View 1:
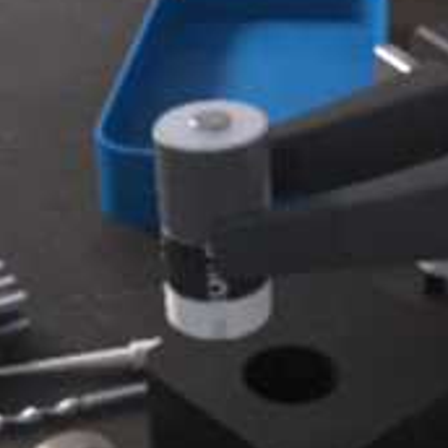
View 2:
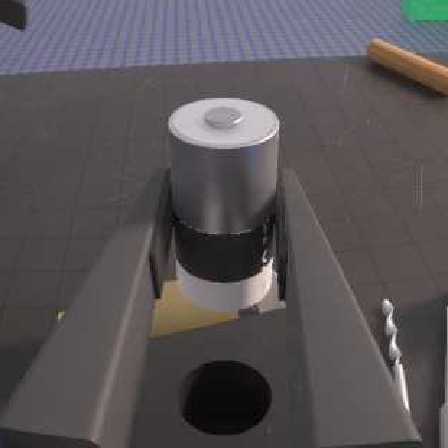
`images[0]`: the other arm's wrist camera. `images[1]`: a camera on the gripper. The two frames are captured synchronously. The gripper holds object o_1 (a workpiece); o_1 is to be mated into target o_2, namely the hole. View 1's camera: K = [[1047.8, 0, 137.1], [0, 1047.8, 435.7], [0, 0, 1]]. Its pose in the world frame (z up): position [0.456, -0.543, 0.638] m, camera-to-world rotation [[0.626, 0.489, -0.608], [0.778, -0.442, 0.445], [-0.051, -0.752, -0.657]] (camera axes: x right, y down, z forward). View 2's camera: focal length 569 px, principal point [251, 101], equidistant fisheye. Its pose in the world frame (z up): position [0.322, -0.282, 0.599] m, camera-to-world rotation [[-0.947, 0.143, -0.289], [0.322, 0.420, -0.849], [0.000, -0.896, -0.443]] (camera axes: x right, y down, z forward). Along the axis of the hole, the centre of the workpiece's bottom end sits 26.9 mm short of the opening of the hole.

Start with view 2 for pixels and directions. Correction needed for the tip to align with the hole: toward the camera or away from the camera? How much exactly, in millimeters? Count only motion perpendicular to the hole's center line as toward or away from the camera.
21 mm toward
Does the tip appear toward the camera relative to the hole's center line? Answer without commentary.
No
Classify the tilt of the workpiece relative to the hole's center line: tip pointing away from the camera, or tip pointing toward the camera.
Toward
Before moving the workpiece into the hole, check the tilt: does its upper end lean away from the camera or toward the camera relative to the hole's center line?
Away
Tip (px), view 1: [218, 310]
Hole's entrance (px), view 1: [290, 373]
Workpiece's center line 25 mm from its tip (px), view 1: [215, 223]
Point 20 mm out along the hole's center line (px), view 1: [294, 313]
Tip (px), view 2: [224, 279]
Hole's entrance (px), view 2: [224, 396]
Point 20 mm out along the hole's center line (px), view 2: [221, 354]
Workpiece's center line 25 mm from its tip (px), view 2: [223, 207]
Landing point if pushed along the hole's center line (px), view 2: [227, 340]
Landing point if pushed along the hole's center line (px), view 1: [218, 392]
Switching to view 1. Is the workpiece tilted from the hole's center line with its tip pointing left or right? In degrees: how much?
2 deg right
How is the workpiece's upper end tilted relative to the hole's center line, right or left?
Left
